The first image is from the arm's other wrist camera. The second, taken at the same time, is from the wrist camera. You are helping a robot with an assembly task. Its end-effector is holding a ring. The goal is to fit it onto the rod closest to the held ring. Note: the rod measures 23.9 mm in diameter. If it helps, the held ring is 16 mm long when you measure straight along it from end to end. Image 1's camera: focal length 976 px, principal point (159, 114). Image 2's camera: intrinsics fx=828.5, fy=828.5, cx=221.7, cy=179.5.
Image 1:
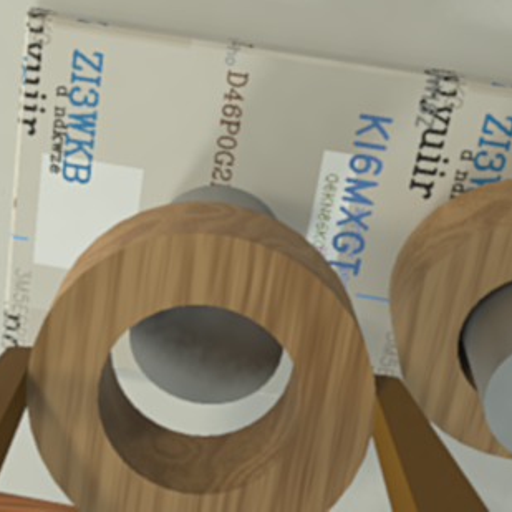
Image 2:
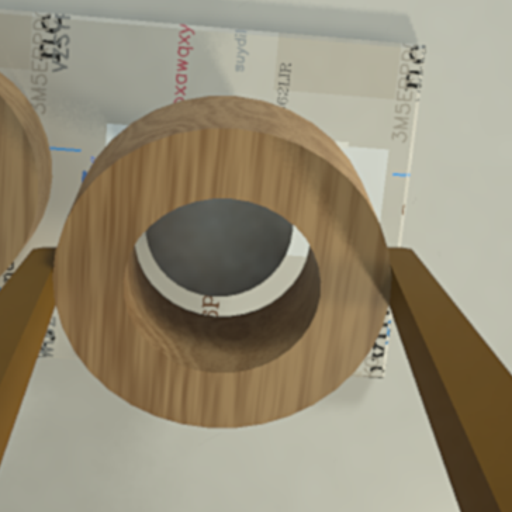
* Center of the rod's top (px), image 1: (205, 340)
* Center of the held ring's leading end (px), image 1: (202, 351)
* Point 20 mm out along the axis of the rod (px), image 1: (194, 424)
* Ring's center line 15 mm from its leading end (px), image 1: (198, 398)
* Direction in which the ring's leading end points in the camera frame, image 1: [0.07, -0.18, 0.98]
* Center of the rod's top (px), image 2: (219, 226)
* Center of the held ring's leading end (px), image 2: (222, 239)
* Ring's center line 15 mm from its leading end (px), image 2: (222, 286)
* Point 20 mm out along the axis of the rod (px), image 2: (225, 260)
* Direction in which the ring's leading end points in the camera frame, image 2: [0.00, -0.36, 0.93]
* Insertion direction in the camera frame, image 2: [-0.04, -0.18, 0.98]
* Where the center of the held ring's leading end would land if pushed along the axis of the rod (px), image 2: (221, 232)
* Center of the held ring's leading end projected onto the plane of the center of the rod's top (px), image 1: (204, 334)

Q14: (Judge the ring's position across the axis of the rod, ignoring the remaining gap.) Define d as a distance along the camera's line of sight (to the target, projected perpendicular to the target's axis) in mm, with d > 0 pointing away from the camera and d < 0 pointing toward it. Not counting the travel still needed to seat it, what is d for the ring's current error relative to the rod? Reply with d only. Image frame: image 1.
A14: -1

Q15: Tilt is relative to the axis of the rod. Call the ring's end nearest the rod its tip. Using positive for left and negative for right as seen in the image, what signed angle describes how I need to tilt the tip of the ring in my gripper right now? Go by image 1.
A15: -2°

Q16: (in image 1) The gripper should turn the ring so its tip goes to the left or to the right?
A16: So the tip goes to the right.

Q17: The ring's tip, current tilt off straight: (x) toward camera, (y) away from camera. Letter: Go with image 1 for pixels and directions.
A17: y

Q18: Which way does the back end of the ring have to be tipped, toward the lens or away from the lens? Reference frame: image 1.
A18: Away from the lens
